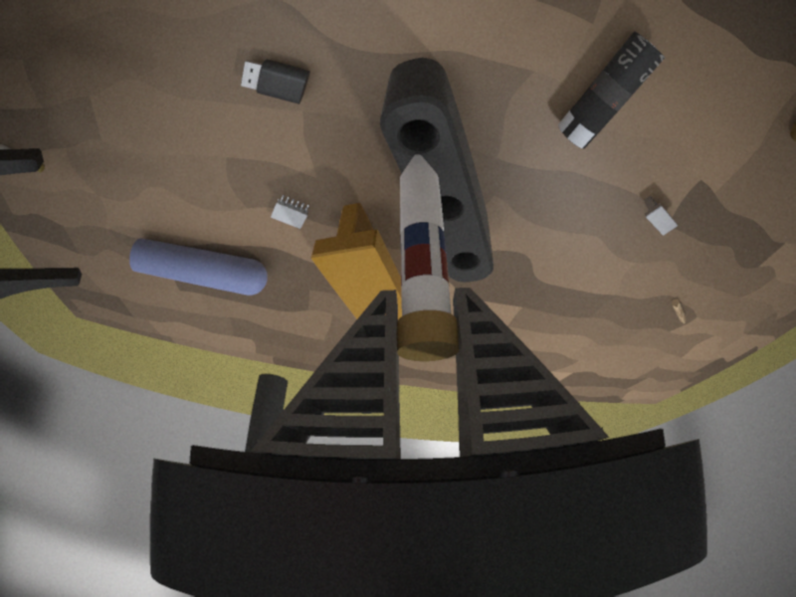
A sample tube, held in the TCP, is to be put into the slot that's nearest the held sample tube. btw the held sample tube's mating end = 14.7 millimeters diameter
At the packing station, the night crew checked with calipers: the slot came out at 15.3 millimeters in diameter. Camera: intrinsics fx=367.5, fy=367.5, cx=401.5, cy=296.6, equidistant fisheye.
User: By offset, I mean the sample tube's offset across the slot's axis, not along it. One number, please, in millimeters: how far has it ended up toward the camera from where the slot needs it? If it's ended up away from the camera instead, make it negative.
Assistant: -9.5 mm
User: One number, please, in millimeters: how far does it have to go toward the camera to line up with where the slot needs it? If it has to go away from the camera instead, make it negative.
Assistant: +9.5 mm
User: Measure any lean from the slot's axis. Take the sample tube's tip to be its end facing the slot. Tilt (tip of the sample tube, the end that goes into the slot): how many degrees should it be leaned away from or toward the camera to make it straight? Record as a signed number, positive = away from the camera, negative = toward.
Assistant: 5°
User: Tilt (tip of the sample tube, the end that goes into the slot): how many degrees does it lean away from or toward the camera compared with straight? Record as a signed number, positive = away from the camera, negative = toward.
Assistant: -5°
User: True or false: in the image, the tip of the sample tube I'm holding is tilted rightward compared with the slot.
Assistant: False
